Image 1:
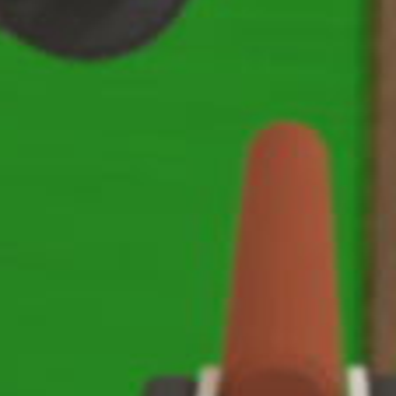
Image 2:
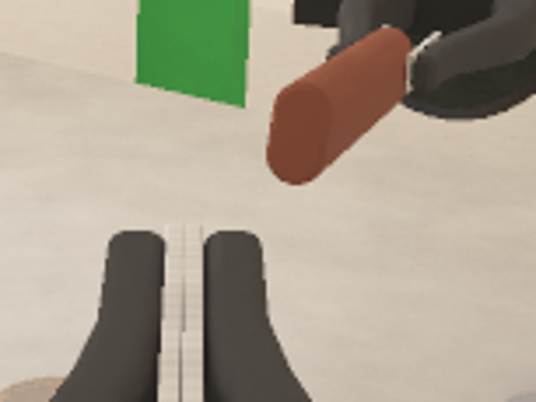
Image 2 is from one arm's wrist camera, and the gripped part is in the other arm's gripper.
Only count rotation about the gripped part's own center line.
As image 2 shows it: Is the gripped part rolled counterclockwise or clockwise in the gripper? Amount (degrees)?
5° clockwise
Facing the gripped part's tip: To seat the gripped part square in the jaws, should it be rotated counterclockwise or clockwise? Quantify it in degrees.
5° counterclockwise
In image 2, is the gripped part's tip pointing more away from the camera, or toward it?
toward
